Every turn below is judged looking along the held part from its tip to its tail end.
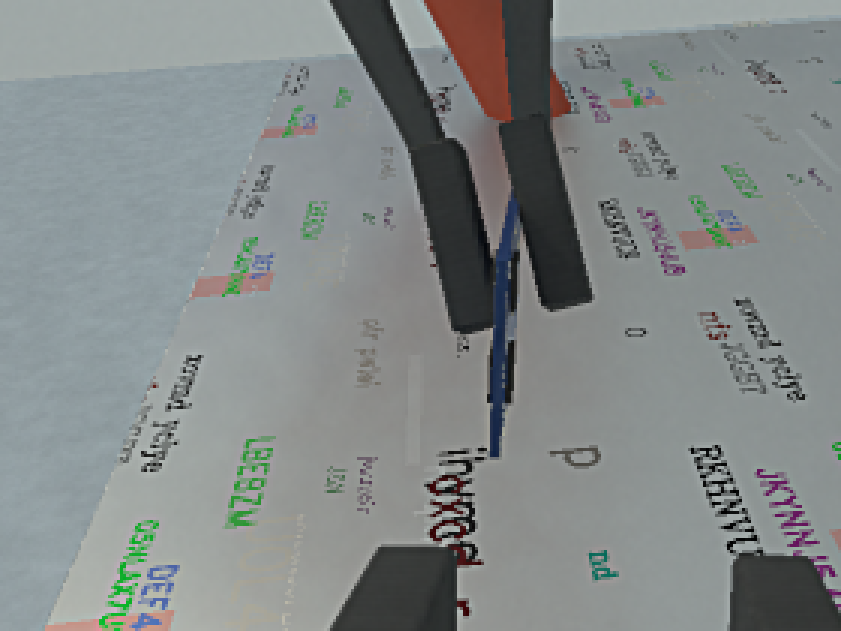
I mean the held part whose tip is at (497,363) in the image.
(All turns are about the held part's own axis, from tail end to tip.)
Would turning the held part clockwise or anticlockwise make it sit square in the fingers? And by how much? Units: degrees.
anticlockwise, 19 degrees
